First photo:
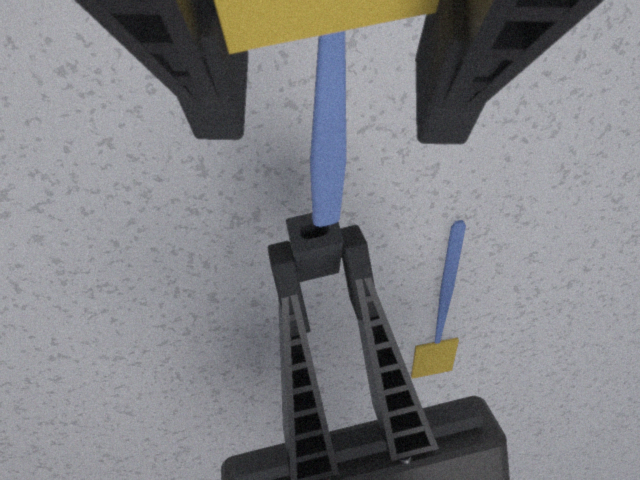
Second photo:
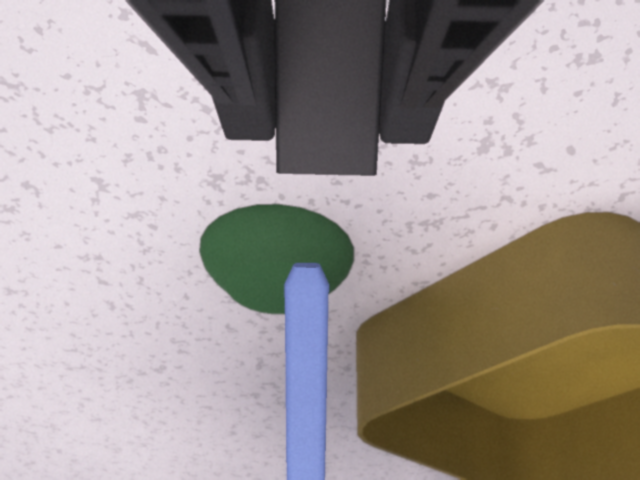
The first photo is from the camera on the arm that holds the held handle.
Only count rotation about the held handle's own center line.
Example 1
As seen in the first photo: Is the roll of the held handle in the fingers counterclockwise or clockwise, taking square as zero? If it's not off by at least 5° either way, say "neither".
counterclockwise
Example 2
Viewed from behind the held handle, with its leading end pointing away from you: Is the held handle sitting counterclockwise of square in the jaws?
yes
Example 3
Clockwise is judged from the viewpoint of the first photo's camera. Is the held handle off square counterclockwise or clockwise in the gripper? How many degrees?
counterclockwise, 14°
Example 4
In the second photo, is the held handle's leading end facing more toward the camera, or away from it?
toward
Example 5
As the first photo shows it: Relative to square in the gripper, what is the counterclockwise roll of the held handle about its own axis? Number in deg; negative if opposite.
14
